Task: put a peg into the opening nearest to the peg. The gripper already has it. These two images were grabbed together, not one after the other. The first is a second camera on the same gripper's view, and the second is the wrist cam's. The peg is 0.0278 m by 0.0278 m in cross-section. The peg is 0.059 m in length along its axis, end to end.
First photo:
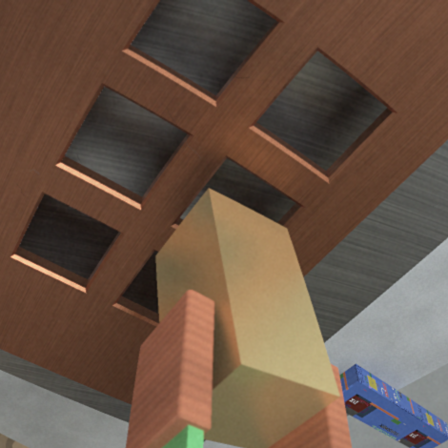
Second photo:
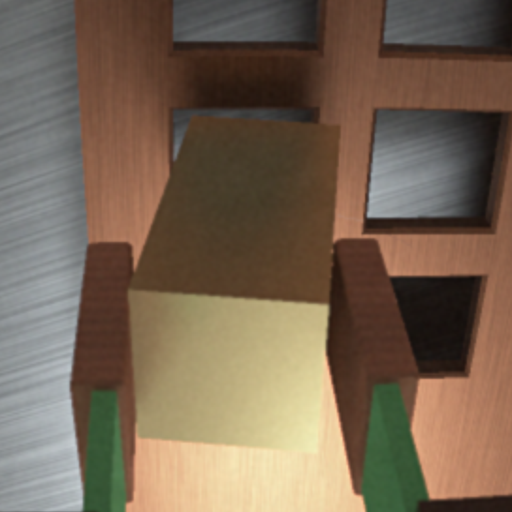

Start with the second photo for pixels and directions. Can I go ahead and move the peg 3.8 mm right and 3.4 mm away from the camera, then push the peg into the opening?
Not yet. That move goes the wrong way. Tilt the peg's rear end 9° right, pivoting on its leading end. Move the peg 3.8 mm left and 3.4 mm away from the camera. Then push it straight in.
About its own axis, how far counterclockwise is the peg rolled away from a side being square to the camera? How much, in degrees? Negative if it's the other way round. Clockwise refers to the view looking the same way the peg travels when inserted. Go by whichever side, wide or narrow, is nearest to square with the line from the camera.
8
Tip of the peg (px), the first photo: (221, 241)
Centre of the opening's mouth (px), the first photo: (237, 216)
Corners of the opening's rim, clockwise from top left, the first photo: (226, 159), (301, 208), (246, 266), (175, 225)
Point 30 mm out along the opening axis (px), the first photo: (239, 275)
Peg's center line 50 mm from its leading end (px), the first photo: (247, 382)
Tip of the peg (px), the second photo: (263, 185)
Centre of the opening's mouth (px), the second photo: (242, 173)
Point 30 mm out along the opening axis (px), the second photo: (251, 251)
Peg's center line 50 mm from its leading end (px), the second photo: (233, 340)
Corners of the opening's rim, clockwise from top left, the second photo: (173, 112), (314, 111), (307, 231), (175, 233)
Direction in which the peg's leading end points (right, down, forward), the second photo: [0.06, -0.58, 0.81]
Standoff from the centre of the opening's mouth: 12.2 mm
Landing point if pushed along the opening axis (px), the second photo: (259, 156)
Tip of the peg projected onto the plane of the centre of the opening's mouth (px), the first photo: (221, 219)
